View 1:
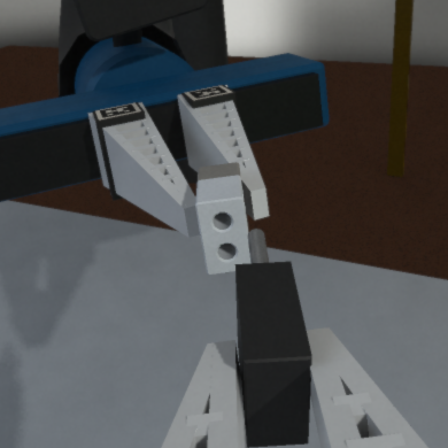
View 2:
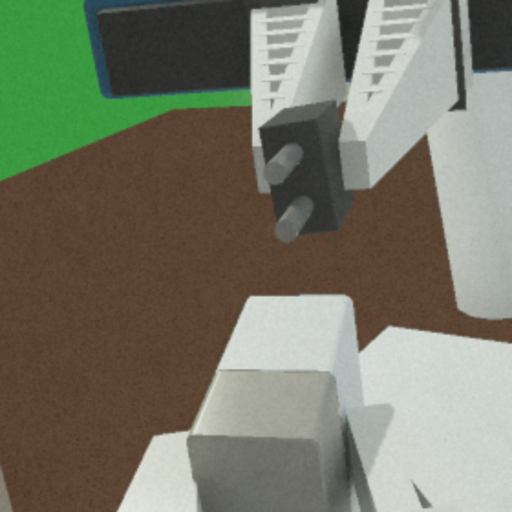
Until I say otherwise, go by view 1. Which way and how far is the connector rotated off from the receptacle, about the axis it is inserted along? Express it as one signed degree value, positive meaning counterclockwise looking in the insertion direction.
-6°

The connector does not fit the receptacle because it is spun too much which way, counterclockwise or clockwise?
clockwise

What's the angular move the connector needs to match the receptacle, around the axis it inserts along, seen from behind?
6 degrees counterclockwise

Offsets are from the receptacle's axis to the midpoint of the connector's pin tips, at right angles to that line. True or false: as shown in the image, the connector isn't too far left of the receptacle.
True

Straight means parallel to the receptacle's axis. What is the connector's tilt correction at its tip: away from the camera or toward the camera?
The tip needs 9° away from the camera.

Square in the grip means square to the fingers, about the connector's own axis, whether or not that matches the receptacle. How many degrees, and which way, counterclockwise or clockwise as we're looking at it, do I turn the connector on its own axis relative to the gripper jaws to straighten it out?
6 degrees counterclockwise

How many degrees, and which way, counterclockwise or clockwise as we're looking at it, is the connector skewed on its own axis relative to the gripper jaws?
6 degrees clockwise

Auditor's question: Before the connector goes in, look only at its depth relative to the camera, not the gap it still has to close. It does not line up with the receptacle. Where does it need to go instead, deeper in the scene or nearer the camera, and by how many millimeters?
Deeper in the scene, 9.7 mm
